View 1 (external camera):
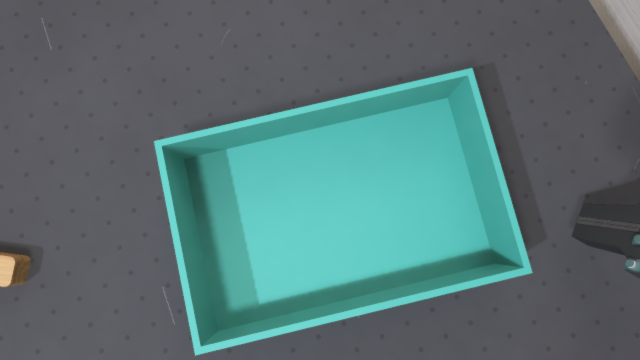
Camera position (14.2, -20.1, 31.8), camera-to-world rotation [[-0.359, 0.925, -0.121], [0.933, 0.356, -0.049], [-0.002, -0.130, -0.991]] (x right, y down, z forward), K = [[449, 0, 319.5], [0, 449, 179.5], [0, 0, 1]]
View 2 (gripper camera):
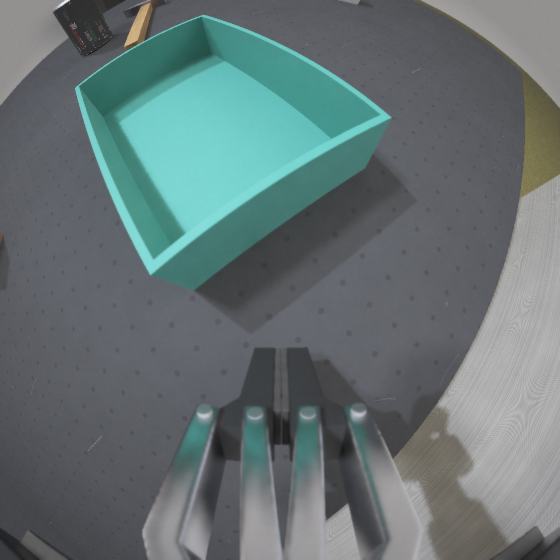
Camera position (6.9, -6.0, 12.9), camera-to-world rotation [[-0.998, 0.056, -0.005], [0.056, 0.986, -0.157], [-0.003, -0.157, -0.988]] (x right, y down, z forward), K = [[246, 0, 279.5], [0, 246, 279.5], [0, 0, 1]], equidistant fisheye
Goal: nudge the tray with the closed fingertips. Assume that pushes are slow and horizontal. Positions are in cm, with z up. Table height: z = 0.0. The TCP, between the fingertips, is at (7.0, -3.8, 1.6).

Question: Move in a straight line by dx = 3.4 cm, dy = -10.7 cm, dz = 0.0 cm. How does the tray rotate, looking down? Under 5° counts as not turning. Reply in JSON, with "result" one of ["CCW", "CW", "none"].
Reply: {"result": "none"}
